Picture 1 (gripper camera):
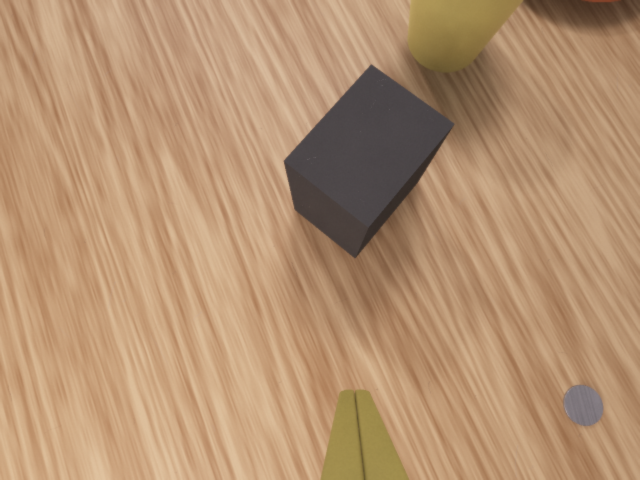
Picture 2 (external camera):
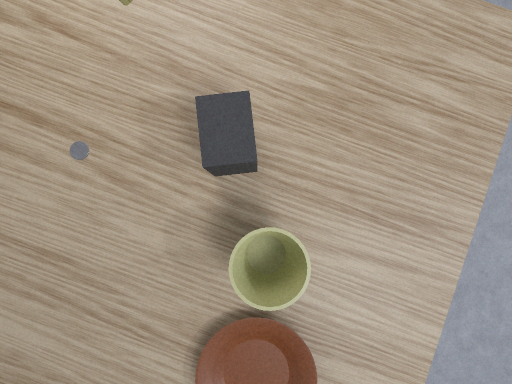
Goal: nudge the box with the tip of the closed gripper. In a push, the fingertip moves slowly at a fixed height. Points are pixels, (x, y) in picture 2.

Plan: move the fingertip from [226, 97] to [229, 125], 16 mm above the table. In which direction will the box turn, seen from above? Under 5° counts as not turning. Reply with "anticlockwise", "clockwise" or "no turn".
no turn
